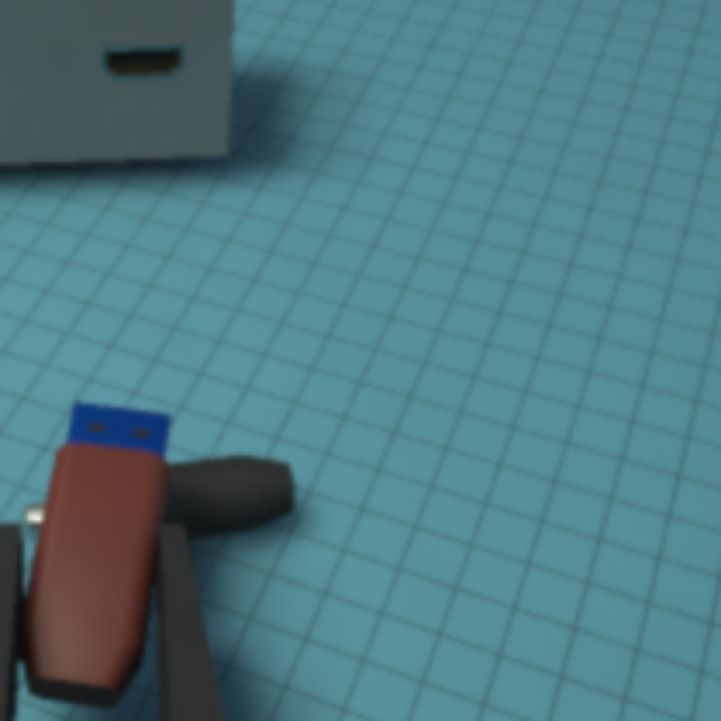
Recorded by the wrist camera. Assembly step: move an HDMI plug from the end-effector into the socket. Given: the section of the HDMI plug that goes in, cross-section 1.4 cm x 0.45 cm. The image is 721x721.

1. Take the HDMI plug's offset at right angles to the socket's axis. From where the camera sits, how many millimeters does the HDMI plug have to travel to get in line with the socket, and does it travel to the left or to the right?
3.8 mm, to the right
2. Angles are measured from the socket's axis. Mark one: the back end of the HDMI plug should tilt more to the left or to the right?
right
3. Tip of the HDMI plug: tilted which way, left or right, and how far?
8° to the right
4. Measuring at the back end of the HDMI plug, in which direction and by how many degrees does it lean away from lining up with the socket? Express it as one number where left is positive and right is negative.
+8°
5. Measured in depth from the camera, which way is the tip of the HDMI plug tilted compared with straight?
Toward the camera
